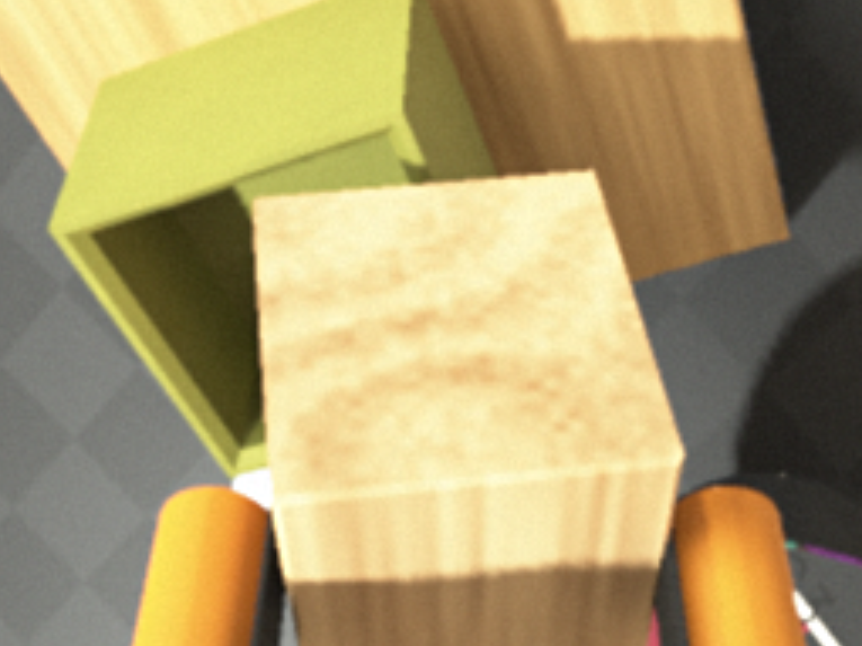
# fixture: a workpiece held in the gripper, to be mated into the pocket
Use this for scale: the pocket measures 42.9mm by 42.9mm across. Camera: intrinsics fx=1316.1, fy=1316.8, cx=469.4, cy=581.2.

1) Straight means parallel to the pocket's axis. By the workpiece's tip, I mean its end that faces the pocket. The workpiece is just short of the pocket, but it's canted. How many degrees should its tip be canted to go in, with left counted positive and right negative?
-9°

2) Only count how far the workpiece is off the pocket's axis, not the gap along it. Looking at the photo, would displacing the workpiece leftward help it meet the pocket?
Yes

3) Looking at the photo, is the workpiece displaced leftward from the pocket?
No

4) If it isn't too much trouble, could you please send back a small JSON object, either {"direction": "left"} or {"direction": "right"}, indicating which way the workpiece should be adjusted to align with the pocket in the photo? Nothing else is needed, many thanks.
{"direction": "left"}

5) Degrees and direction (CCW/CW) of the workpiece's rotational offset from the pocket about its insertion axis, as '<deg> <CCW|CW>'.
20 CW

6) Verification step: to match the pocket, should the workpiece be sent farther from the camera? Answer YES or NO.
YES

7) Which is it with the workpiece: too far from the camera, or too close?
Too close to the camera, 7 mm.

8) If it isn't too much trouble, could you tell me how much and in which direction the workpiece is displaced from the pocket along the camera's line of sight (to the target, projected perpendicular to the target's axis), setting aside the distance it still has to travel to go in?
7 mm toward the camera
